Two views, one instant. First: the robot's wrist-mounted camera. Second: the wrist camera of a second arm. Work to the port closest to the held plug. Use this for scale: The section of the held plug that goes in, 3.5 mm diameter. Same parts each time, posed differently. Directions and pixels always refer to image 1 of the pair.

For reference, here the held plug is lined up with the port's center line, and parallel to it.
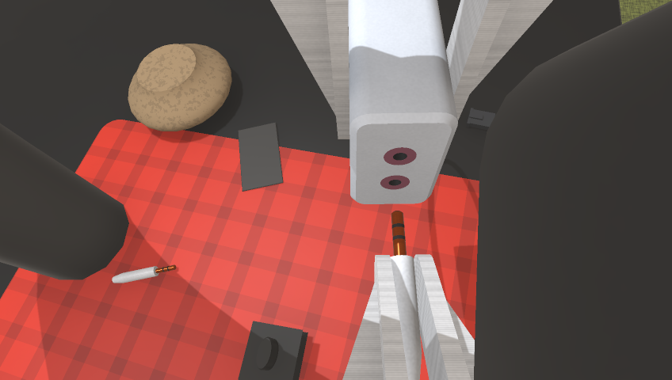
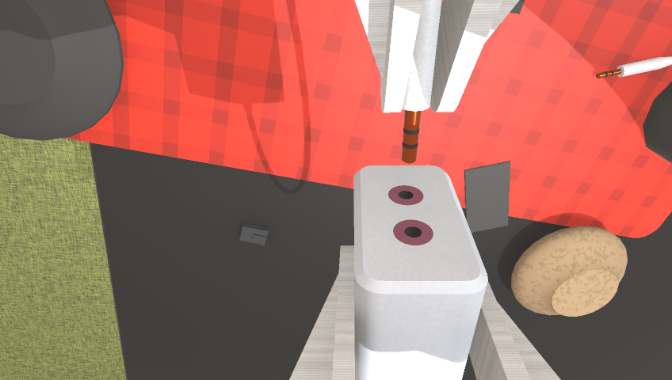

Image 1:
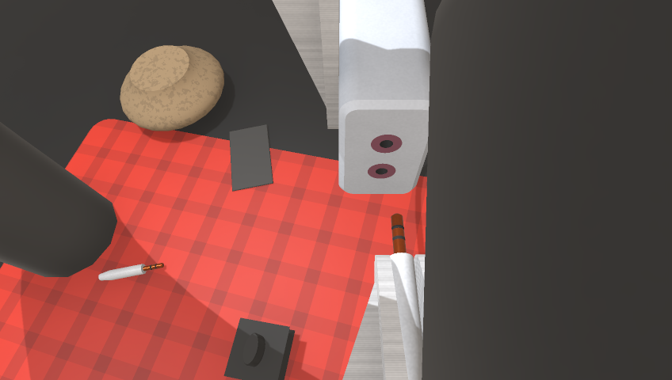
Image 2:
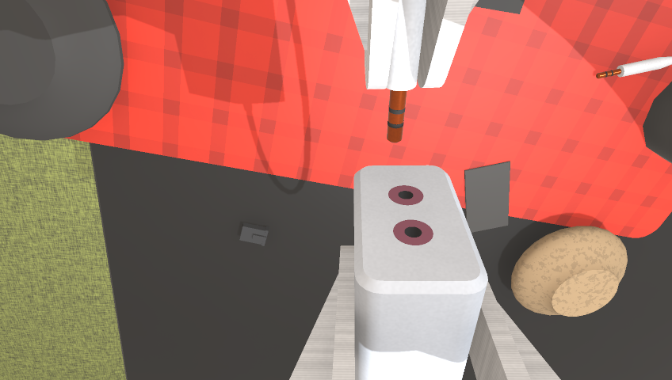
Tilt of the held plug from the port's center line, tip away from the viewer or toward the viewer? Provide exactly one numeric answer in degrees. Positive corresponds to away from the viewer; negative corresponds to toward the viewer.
7
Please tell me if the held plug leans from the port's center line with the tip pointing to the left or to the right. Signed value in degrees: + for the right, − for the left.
-1
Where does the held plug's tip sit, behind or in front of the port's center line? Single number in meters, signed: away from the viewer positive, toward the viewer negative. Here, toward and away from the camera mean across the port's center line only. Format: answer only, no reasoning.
0.001
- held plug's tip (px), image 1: x=396, y=215
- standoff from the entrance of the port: 0.015 m
